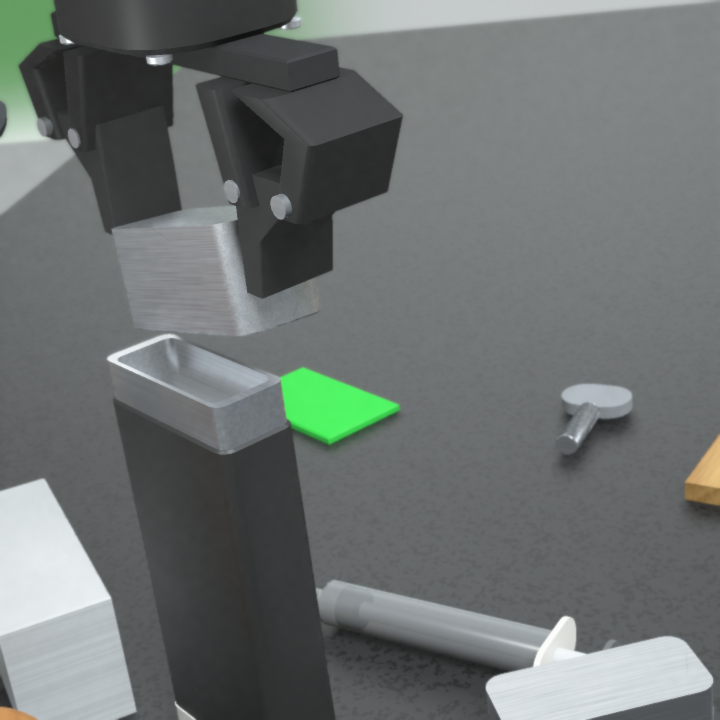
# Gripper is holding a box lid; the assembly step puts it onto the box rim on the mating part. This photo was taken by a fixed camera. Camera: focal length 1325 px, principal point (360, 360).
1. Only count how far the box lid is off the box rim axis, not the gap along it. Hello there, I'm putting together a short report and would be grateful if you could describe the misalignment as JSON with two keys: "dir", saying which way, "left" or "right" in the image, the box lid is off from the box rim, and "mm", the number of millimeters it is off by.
{"dir": "right", "mm": 9}
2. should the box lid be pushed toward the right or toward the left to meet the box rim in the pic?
toward the left
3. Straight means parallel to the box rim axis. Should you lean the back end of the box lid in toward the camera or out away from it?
toward
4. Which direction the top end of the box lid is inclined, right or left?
It is inclined to the left.
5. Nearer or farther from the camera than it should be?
farther
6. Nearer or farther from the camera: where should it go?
nearer
